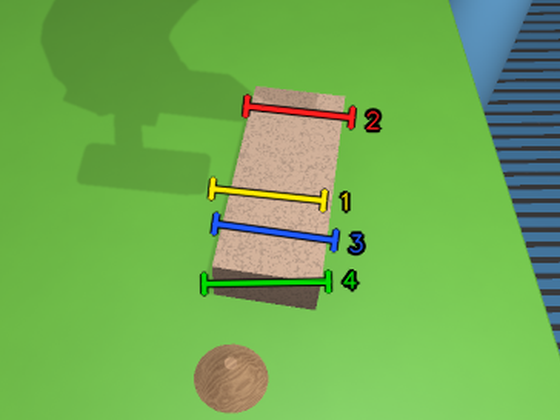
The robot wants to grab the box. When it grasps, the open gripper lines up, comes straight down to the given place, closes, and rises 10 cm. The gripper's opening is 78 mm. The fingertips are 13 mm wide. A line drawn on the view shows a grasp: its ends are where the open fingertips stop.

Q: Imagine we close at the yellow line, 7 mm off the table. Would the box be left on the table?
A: Yes
